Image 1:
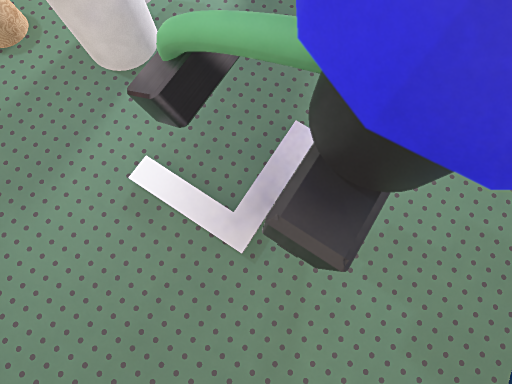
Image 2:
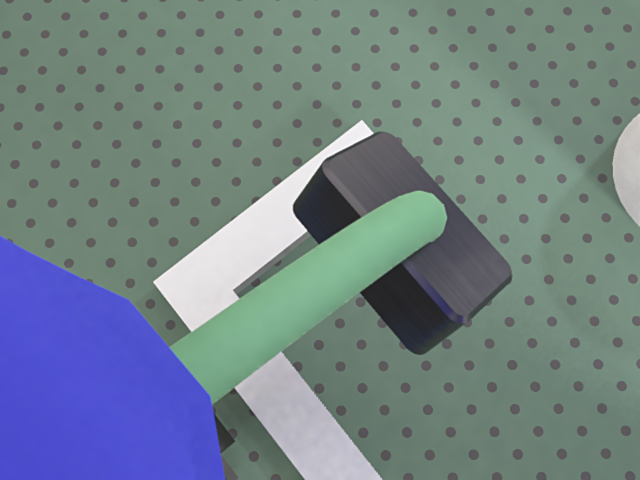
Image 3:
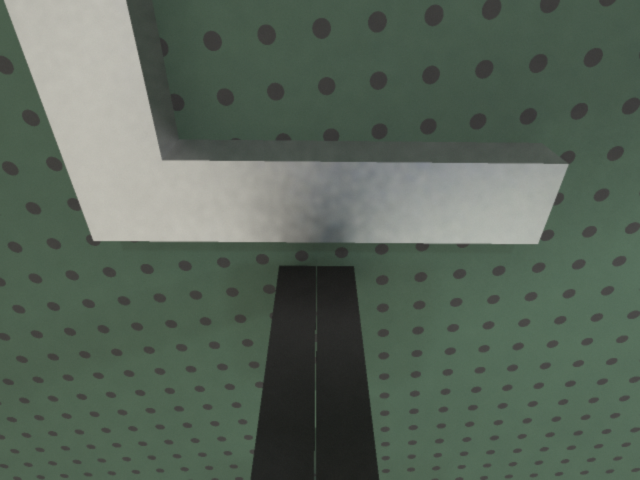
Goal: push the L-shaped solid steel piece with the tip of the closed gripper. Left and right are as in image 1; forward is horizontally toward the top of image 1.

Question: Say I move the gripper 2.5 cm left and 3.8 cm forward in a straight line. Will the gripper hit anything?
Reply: Yes
